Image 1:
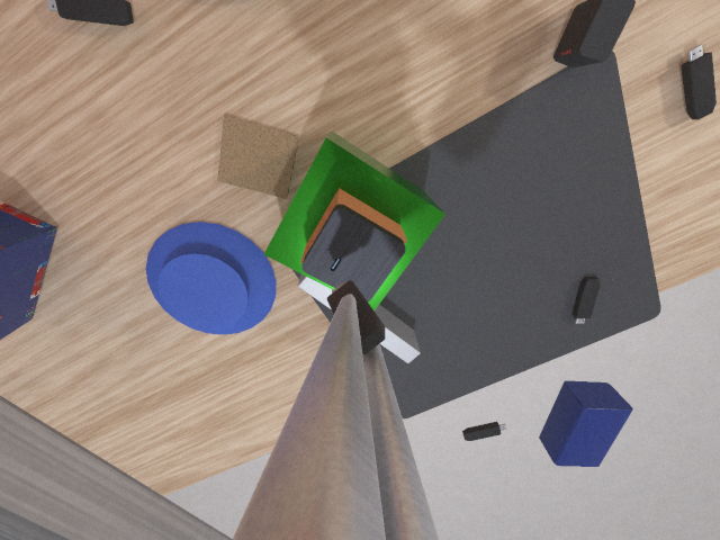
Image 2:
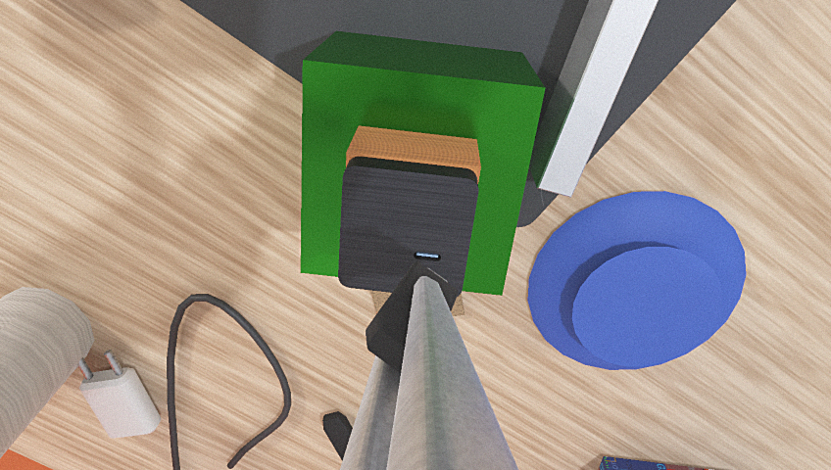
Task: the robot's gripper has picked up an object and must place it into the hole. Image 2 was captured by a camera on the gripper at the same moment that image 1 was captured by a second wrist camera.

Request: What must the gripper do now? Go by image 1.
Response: Swing the object's rear end 15 degrees to the left and 5 degrees further from the camera, pivoting on its tip. Twist it 26 degrees anticlockwise, as seen from its rear end. Shift the object 3 mm to the left and 4 mm nearer to the camera. Then slide it straight in.
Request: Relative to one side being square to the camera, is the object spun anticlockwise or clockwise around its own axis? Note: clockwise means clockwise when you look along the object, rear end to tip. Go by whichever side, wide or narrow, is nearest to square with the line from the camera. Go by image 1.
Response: anticlockwise
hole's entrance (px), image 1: (335, 264)
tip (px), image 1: (339, 287)
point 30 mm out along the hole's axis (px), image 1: (333, 293)
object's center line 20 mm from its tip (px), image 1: (350, 307)
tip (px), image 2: (435, 277)
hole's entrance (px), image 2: (427, 256)
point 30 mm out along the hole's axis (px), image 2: (423, 313)
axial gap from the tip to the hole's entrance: 18 mm
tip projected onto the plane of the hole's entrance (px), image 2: (436, 246)
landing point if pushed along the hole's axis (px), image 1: (340, 271)
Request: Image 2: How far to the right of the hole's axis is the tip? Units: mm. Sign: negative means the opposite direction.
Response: +3
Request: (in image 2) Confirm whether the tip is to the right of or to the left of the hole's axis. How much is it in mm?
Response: 3 mm right
